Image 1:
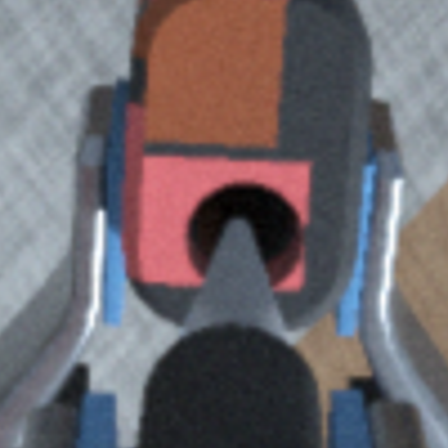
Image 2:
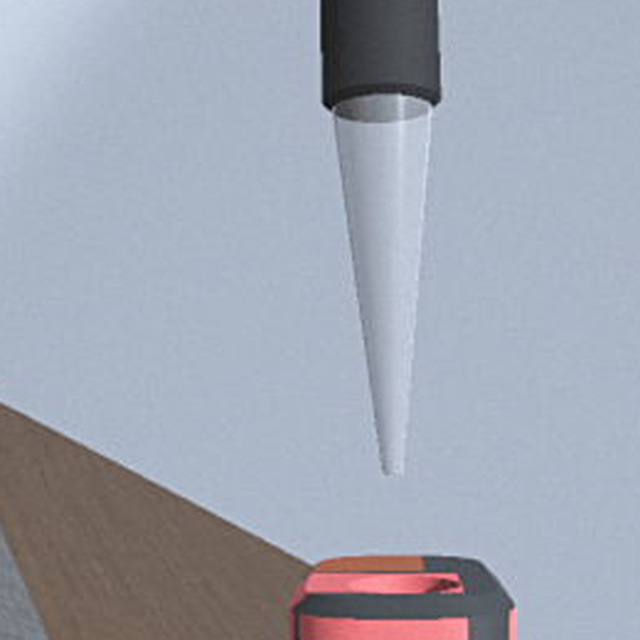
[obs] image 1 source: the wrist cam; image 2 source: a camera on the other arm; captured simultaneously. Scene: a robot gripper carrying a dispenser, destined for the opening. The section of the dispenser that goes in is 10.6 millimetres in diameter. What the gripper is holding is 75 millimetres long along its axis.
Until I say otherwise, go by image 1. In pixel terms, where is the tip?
[237, 230]
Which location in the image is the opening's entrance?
[244, 239]
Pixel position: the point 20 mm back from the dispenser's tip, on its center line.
[235, 307]
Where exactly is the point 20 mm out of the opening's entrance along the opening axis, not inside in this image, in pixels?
[250, 312]
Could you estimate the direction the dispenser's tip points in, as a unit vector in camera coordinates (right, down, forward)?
[0.01, -0.38, 0.93]
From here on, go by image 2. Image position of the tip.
[392, 473]
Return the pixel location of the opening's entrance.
[404, 584]
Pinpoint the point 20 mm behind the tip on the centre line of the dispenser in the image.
[386, 285]
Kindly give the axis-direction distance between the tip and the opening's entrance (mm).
11.1
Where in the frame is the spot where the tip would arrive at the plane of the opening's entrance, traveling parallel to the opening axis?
[392, 577]
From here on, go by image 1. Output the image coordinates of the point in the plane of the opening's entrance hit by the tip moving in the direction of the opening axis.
[235, 193]
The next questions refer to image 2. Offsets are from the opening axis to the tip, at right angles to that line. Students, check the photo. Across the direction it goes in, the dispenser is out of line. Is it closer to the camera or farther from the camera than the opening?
Farther
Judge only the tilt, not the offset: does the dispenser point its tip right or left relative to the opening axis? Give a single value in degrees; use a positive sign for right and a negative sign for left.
2
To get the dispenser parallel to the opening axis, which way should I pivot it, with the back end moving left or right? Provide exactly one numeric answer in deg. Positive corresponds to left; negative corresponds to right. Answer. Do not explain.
-2
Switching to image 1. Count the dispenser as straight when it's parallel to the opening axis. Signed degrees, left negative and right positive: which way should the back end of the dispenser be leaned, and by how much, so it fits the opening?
+2°
